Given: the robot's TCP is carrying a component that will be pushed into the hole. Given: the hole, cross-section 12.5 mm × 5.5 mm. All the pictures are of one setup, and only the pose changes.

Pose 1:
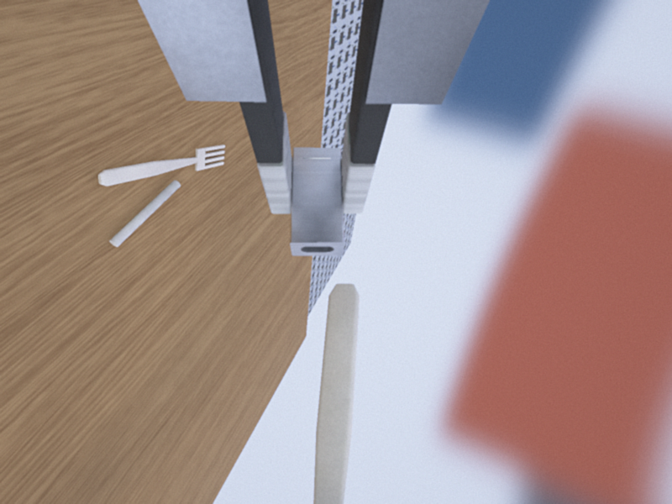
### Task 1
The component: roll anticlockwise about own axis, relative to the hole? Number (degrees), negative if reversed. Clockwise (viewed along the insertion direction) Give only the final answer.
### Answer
18
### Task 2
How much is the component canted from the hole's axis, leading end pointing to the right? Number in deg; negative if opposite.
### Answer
6
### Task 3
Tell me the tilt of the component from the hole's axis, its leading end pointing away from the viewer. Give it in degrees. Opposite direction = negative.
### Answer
0

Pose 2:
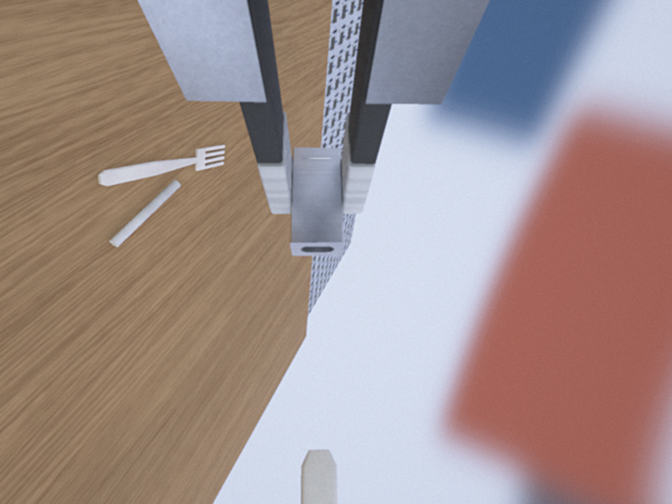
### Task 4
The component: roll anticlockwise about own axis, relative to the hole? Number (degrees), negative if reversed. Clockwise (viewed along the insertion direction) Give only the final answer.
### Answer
0
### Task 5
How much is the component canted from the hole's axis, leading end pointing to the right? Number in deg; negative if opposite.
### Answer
0
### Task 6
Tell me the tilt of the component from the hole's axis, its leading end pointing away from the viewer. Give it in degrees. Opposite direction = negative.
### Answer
0

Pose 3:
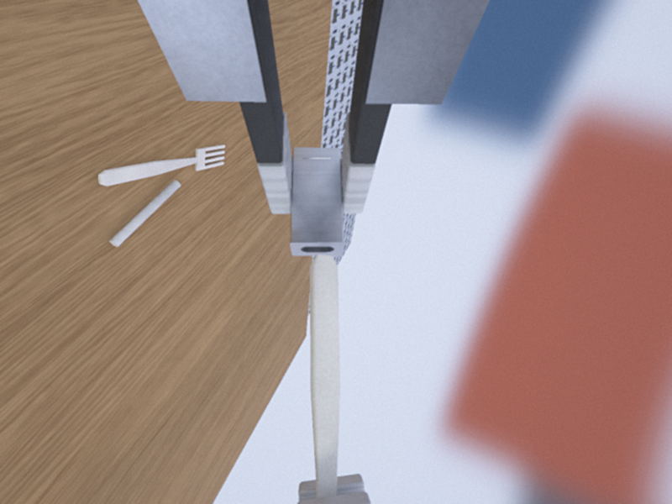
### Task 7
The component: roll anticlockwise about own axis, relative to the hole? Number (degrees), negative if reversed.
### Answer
-21
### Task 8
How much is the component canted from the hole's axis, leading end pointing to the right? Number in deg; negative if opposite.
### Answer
0
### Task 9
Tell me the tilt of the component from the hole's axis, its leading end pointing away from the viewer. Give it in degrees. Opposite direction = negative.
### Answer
-8

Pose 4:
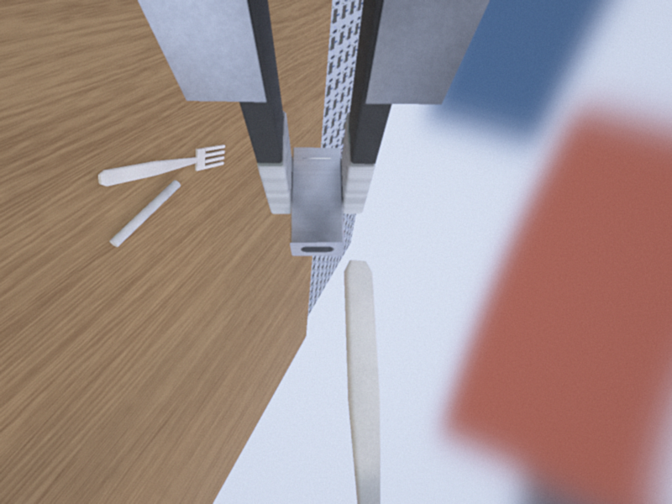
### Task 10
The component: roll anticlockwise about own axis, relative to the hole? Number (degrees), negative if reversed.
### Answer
-19
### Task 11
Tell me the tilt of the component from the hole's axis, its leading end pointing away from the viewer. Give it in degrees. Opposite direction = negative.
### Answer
-3

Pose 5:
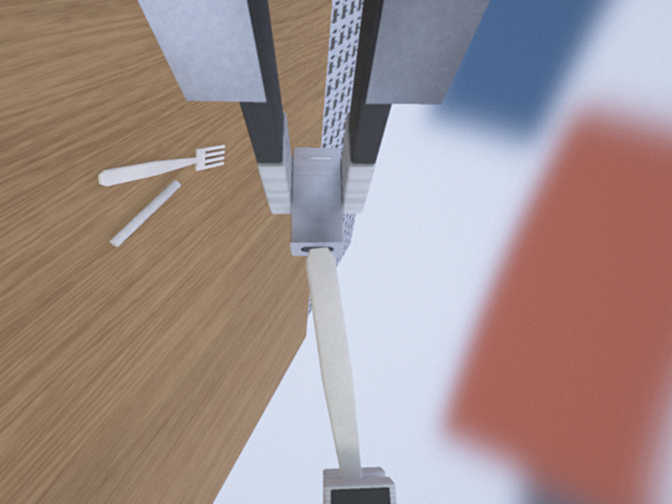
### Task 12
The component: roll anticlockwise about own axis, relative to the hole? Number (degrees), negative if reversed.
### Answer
0
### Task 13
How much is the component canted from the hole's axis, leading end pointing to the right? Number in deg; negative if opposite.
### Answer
-8
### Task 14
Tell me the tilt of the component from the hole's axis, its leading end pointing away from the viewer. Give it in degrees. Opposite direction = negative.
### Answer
-11

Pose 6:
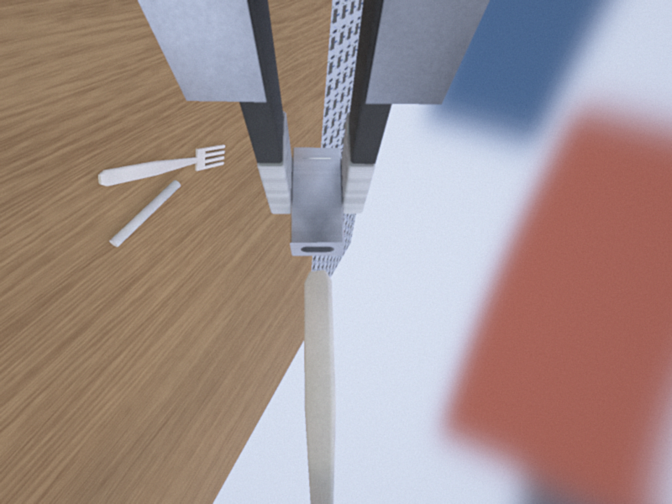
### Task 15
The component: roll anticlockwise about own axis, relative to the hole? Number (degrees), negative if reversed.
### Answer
22
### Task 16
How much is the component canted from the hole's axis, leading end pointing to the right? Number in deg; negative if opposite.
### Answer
-1
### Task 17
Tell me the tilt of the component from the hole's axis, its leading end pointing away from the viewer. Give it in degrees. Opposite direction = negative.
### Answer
-2

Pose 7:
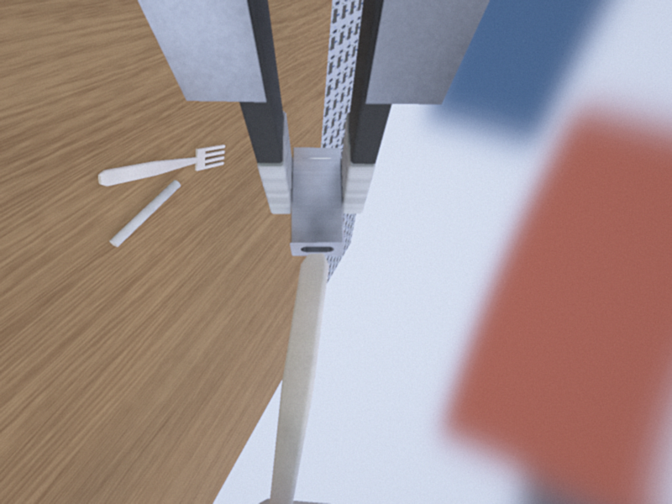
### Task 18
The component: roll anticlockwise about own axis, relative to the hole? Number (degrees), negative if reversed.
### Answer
21
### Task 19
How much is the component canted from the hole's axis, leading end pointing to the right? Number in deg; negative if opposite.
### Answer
8
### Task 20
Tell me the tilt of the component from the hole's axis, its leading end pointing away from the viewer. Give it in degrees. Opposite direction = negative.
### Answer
2

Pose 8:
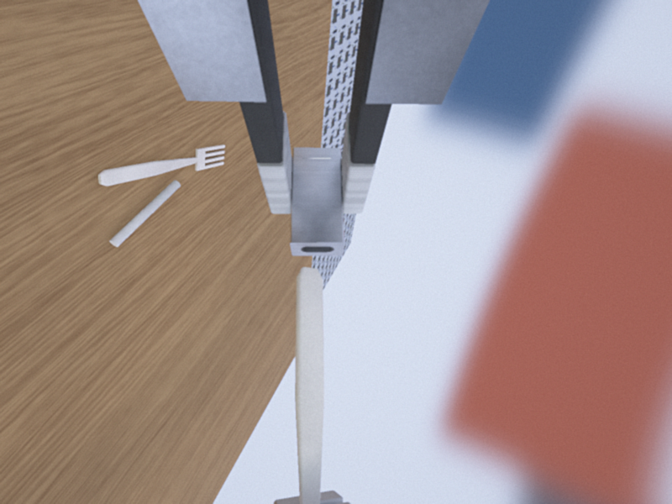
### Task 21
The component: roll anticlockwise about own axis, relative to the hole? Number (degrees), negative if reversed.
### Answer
-27
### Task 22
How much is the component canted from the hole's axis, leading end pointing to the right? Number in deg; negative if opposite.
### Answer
0
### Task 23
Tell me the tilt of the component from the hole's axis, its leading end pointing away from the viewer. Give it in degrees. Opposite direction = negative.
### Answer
-3
